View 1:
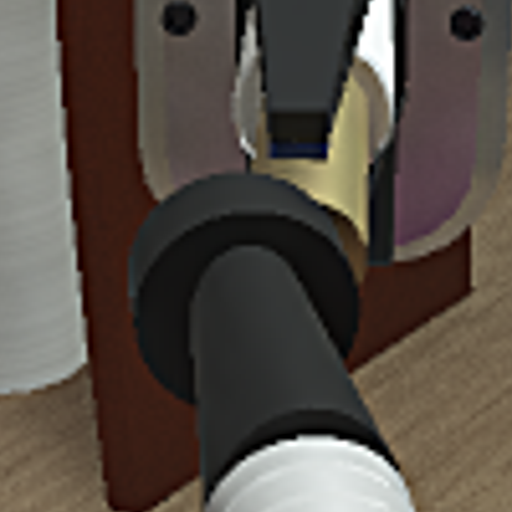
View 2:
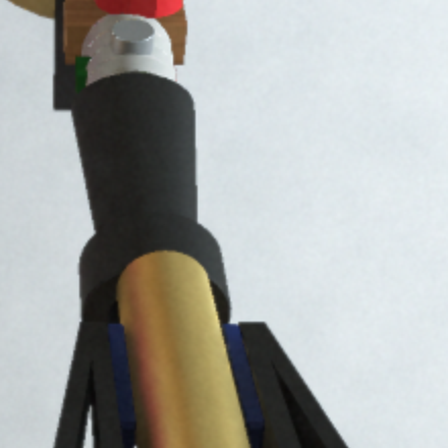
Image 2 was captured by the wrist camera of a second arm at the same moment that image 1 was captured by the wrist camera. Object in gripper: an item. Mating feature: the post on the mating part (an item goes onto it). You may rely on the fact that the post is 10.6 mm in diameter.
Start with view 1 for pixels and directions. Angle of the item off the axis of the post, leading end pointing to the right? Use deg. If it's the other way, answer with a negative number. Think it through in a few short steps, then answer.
Leading end at (235, 270)
30 mm back along its center line: (284, 447)
If it were straight, that would be at (209, 453)
The difference has a component of 73.8 px to the right
At about 14.55 px/mm, that's 73.8 / 14.55 = 5.1 mm
Its tail end leans asin(5.1 / 30) = 10° that way, so its leading end points to the left
Answer: -10
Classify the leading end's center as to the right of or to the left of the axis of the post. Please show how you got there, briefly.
Leading end at (235, 270), post at (302, 258)
Gap along the axis ≈ 2.0 mm
Pushed straight on, it lands at (236, 260)
Its miss has a component of 65.5 px to the left
Scale that way ≈ 12.11 px/mm
Offset = 65.5 / 12.11 = 5.4 mm
Answer: left
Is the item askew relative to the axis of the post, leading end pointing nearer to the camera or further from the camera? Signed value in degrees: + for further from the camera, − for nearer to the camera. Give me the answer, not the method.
2
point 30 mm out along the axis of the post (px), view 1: (290, 437)
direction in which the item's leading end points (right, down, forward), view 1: [-0.15, -0.58, 0.80]
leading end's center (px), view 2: (156, 317)
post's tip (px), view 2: (163, 289)
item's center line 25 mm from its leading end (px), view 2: (140, 181)
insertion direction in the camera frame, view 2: [0.00, 0.47, -0.88]
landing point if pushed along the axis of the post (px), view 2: (157, 328)
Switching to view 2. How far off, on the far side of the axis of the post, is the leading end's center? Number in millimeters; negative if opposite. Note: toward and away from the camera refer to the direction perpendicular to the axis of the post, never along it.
5.3
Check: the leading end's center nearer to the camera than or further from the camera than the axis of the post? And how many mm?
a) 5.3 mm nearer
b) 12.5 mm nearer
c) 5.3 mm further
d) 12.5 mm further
c
